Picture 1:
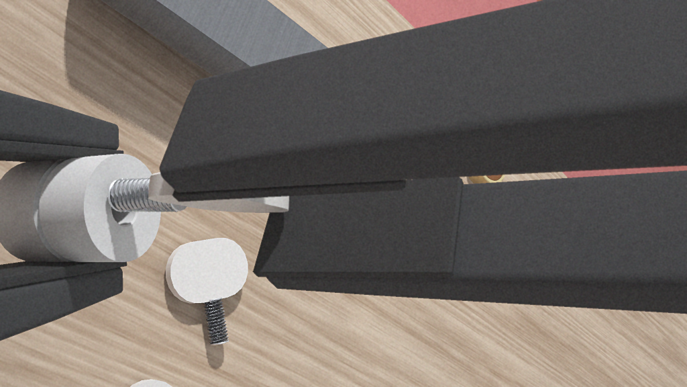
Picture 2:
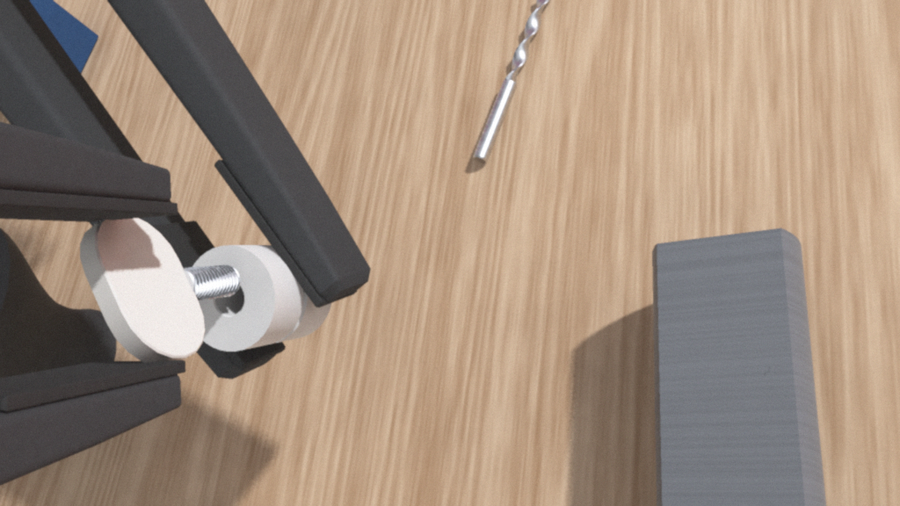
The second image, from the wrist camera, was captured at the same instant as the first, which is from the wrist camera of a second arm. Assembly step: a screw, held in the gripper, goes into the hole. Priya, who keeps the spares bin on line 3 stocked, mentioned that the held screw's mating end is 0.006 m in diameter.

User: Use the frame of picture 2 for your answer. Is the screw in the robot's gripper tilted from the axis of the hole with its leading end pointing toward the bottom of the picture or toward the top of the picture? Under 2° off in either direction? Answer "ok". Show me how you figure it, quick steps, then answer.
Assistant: Leading end at (227, 280)
30 mm back along its center line: (109, 292)
If it were straight, that would be at (113, 288)
The difference has a component of 3.4 px toward the bottom of the picture
At about 6.62 px/mm, that's 3.4 / 6.62 = 0.5 mm
Its back end leans asin(0.5 / 30) = 1° that way, so its leading end points toward the top of the picture
=> ok
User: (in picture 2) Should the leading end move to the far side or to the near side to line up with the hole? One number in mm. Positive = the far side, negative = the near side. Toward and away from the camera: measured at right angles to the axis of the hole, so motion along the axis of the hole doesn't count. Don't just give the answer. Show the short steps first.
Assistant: Picture 2: leading end at (227, 280), hole at (228, 298)
Picture 1: leading end at (118, 195), hole at (125, 207)
Let g be the gap along the axis, d the offset away from picture 2's camera, and s the offset downward in picture 2
s ≈ -3.3 mm
In picture 2 it looks -0.1 mm out along the axis: 0.56 g + 0.83 d + 0.01 s = -0.1
In picture 1 it looks -1.0 mm out along the axis: 0.74 g - 0.35 d + 0.58 s = -1.0
Solving: g = 0.9 mm, d = -0.7 mm
=> +0.7
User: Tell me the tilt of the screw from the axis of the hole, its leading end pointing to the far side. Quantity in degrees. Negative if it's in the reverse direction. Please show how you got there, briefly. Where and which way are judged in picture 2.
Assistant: If it were straight, the screw would be seen about 34° from end-on
It's seen about 35° from end-on
Its back end leans 35 - 34 = 1° to the far side, so its leading end points to the near side
=> -1
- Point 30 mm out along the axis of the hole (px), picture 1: (267, 201)
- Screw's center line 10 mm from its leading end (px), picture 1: (163, 194)
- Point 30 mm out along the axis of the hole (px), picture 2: (115, 310)
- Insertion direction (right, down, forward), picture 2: [0.33, -0.01, 0.94]
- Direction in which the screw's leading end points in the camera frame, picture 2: [0.36, -0.03, 0.93]
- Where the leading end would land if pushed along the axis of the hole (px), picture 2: (230, 280)
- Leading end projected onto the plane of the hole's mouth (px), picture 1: (114, 195)
